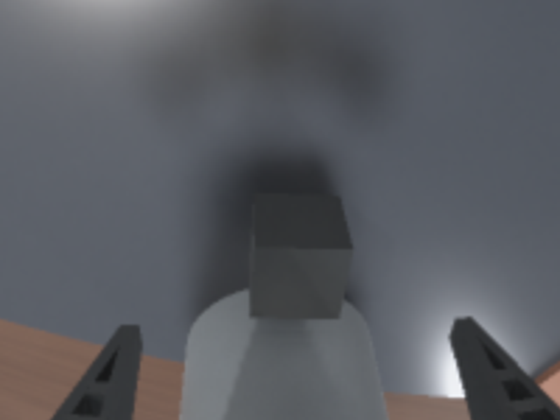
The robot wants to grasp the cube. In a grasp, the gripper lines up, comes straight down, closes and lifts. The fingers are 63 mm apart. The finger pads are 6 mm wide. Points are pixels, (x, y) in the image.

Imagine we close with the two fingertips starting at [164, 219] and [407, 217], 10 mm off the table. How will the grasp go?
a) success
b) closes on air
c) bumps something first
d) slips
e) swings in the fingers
a
